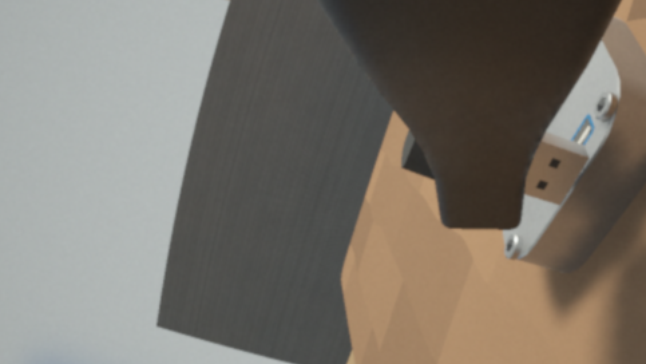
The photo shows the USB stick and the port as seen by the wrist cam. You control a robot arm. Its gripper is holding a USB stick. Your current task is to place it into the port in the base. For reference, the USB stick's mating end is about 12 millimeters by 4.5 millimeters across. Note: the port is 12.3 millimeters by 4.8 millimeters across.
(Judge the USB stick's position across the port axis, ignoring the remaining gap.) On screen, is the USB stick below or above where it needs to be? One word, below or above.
below
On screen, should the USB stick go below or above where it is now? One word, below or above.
above
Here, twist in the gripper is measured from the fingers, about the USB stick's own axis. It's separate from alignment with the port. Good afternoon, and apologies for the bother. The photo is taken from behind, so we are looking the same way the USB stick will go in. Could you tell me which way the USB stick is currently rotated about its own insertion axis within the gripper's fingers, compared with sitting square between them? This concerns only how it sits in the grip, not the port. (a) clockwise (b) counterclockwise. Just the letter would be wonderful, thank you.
b
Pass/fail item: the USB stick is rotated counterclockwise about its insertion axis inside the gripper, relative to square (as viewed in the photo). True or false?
True
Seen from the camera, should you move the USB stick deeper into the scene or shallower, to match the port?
Deeper
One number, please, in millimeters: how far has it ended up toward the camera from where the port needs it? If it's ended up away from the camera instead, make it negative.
+9.5 mm
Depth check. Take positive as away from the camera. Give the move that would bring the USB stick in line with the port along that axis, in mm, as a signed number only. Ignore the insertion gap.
+9.5
